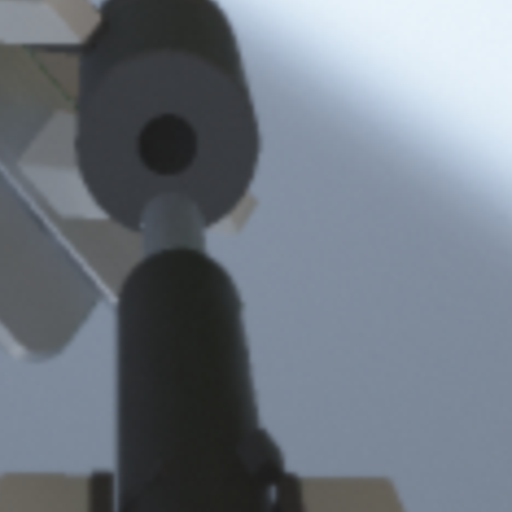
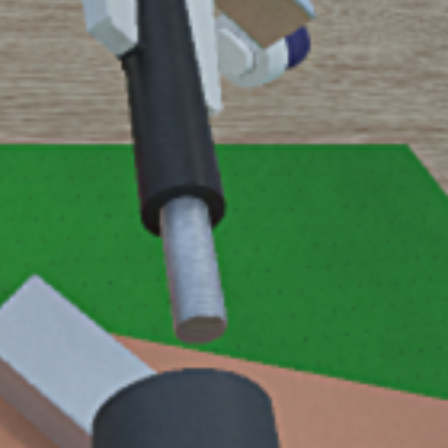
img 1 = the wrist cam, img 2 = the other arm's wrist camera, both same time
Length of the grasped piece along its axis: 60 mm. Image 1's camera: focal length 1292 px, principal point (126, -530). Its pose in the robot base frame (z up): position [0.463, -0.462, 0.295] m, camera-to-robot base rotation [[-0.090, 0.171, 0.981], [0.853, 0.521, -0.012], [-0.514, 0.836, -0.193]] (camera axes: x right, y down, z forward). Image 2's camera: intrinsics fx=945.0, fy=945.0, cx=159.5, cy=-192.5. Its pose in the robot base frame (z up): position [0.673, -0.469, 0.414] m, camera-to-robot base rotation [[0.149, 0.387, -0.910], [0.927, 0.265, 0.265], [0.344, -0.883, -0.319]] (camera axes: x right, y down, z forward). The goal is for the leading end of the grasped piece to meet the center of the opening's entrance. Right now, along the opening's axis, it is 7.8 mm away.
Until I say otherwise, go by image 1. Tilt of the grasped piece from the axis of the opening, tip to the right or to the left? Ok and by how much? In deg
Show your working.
Tip at (172, 222)
30 mm back along its center line: (188, 432)
If it were straight, that would be at (191, 436)
The difference has a component of 3.2 px to the left
At about 13.37 px/mm, that's 3.2 / 13.37 = 0.2 mm
Its back end leans asin(0.2 / 30) = 0° that way
Answer: 0°
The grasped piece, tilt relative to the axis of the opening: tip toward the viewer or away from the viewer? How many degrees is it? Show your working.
Tip at (172, 222)
30 mm back along its center line: (188, 432)
If it were straight, that would be at (191, 436)
The difference has a component of 4.3 px toward the viewer
At about 13.8 px/mm, that's 4.3 / 13.8 = 0.3 mm
Its back end leans asin(0.3 / 30) = 1° that way, so its tip points away from the viewer
Answer: Away, 1°
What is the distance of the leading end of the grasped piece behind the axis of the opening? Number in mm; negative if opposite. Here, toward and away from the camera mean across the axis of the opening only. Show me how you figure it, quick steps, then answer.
Image 1: tip at (172, 222), opening at (167, 145)
Image 2: tip at (201, 329), opening at (182, 416)
Let g be the gap along the axis, d the offset away from image 1's camera, and s the offset to the right in image 1
s ≈ -0.3 mm
In image 1 it looks 6.7 mm out along the axis: 0.42 g + 0.91 d = 6.7
In image 2 it looks 7.9 mm out along the axis: 0.9 g + 0.2 d - 0.39 s = 7.9
Solving: g = 7.8 mm, d = 3.8 mm
Answer: +3.8
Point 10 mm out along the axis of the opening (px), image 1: (172, 194)
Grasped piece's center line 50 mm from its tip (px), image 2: (154, 17)
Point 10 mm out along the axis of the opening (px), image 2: (172, 324)
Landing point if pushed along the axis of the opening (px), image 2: (211, 402)
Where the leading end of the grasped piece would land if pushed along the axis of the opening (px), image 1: (168, 182)
